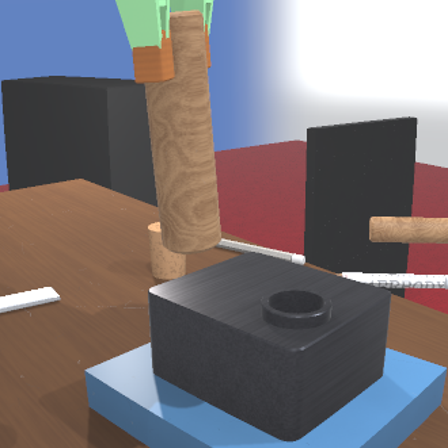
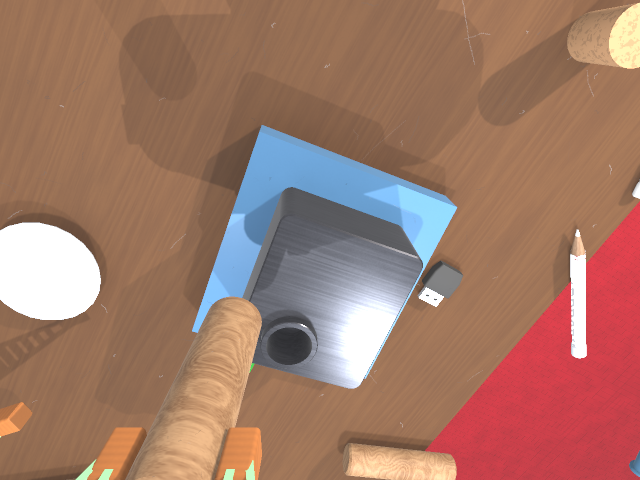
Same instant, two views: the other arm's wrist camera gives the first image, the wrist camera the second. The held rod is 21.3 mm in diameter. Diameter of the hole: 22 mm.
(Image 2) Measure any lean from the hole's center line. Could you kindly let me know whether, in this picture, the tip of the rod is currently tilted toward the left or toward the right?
The tip is tilted toward the right.
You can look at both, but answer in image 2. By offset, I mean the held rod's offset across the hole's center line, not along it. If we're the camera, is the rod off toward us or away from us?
toward us
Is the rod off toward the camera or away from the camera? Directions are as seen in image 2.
toward the camera
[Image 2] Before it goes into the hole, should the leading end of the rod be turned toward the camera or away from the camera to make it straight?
toward
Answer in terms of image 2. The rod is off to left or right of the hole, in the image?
Left
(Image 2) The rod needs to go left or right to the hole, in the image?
Right
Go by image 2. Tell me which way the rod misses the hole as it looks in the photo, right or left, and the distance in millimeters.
Left, 24.1 millimeters
